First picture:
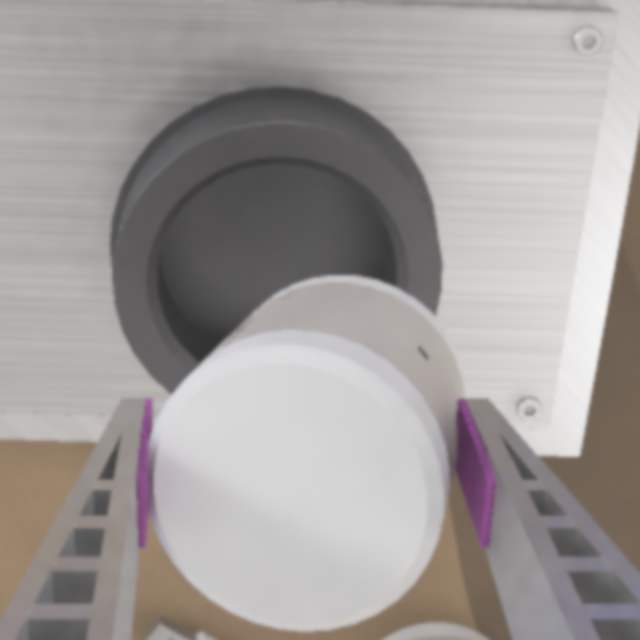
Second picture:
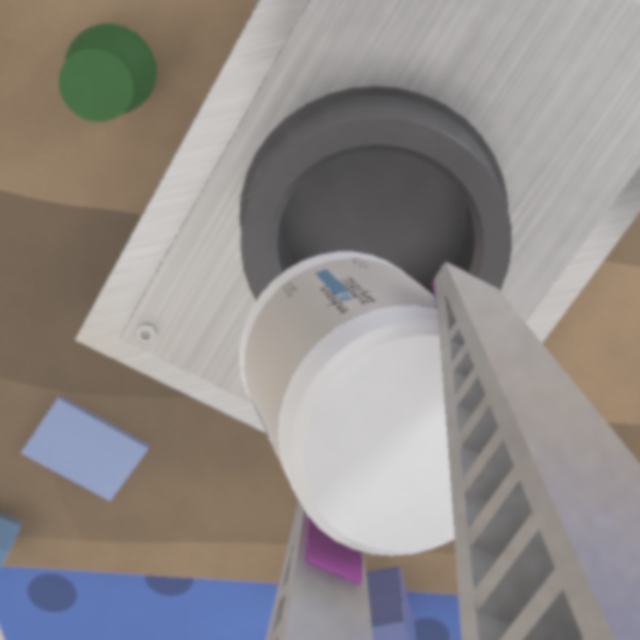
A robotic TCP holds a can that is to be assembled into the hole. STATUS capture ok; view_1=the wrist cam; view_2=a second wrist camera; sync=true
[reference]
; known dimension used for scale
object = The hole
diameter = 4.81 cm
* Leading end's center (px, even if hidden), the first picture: (346, 391)
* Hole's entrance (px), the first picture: (277, 284)
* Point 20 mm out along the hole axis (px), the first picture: (281, 325)
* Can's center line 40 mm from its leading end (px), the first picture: (300, 471)
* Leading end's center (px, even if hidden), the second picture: (336, 346)
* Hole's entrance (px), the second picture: (376, 248)
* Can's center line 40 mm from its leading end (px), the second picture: (396, 421)
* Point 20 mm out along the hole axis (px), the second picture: (379, 283)
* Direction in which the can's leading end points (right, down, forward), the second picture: [-0.27, -0.23, 0.94]
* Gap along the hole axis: 3.70 cm
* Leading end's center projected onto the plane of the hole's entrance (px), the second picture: (337, 273)
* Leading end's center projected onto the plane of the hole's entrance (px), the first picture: (329, 308)

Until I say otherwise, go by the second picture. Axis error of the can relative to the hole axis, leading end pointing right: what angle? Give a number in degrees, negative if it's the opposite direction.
-16

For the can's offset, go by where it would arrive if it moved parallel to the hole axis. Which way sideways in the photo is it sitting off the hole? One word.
left

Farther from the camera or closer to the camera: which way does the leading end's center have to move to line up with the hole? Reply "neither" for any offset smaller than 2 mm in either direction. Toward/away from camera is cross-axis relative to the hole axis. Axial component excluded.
Closer

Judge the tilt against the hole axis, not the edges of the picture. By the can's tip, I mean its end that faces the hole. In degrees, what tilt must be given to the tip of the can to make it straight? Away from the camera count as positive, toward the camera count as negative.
-8°

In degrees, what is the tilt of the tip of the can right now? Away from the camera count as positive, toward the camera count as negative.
+8°
